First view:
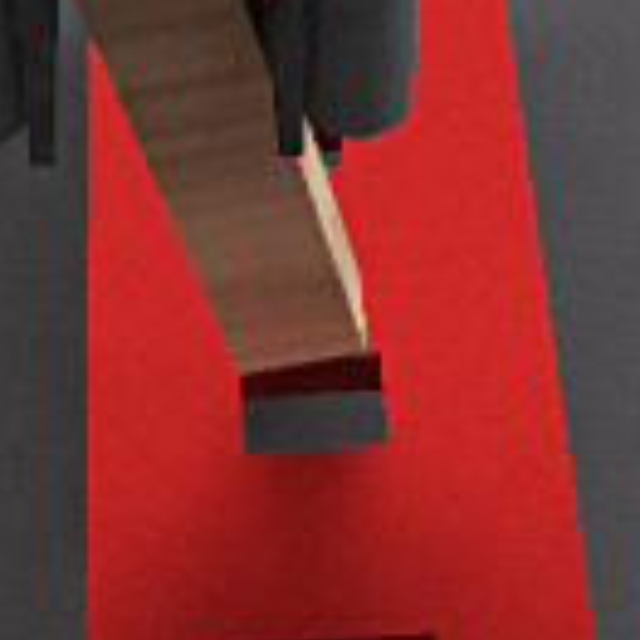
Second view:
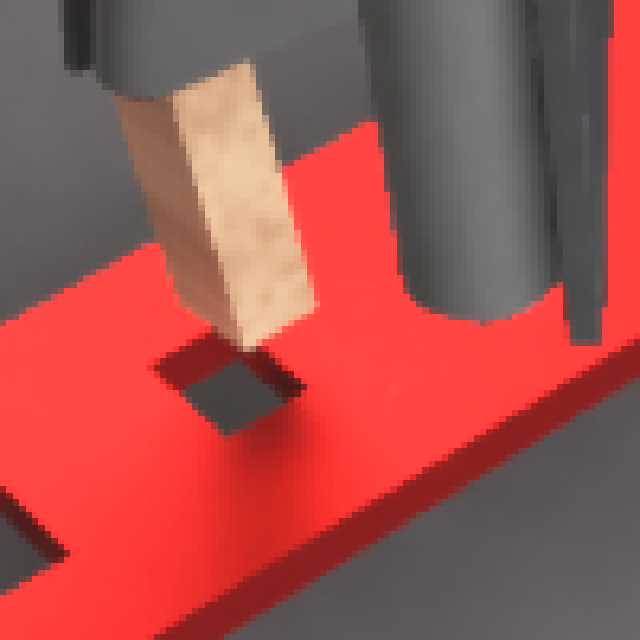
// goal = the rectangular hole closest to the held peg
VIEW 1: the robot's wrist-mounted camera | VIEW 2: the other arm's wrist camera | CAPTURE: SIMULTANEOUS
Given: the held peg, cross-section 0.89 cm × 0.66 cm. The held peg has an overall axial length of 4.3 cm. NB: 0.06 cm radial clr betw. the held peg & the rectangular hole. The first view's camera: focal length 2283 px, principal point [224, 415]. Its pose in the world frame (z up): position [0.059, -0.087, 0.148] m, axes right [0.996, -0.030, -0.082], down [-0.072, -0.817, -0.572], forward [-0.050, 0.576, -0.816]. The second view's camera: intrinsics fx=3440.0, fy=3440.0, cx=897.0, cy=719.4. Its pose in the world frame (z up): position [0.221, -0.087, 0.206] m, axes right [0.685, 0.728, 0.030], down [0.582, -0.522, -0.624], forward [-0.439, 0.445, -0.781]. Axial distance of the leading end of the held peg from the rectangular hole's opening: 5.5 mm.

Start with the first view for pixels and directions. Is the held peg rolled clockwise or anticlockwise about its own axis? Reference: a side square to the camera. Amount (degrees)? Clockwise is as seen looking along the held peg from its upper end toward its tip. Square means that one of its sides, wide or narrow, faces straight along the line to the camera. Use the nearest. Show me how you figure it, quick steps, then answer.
Across its tip, its midline runs from [236, 335] to [362, 312]
Square to the camera, that would run from [238, 347] to [359, 300]
So it's rolled about 13° clockwise
Answer: clockwise, 13°
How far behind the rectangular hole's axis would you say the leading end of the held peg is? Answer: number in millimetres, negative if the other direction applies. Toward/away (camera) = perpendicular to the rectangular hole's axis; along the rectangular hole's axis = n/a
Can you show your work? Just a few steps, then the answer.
The first view: tip at [299, 323], rectangular hole at [311, 403]
The second view: tip at [246, 304], rectangular hole at [228, 377]
Let g be the gap along the axis, d the offset away from the first view's camera, and s the offset to the right in the first view
s ≈ -0.3 mm
In the first view it looks 5.4 mm out along the axis: 0.58 g + 0.82 d = 5.4
In the second view it looks 2.2 mm across the axis (right is positive): 0.86 d + 0.51 s = 2.2
Solving: g = 5.4 mm, d = 2.7 mm
Answer: 2.7
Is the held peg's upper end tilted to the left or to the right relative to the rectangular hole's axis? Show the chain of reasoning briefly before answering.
Tip at [299, 323]
30 mm back along its center line: [184, 26]
If it were straight, that would be at [270, 8]
The difference has a component of 87.4 px to the left
At about 17.39 px/mm, that's 87.4 / 17.39 = 5.0 mm
Its upper end leans asin(5.0 / 30) = 10° that way, so its tip points to the right
Answer: left
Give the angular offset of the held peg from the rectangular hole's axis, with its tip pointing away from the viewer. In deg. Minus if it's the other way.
1
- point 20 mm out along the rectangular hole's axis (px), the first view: [294, 217]
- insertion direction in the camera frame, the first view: [0.08, 0.57, 0.82]
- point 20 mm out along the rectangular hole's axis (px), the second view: [193, 178]
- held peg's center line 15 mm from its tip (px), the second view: [198, 139]
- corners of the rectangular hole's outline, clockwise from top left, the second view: [145, 366], [230, 317], [311, 388], [226, 438]
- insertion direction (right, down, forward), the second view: [-0.03, 0.62, 0.78]
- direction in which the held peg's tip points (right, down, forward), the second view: [0.10, 0.70, 0.70]
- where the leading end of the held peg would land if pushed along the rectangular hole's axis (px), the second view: [255, 356]
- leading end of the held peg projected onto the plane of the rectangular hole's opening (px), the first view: [303, 371]
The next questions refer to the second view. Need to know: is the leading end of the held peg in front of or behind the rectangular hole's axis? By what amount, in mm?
behind, 1.7 mm
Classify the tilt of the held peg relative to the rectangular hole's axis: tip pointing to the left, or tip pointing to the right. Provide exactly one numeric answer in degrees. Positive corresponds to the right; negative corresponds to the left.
6
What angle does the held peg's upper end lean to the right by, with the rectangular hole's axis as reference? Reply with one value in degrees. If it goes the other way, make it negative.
-6
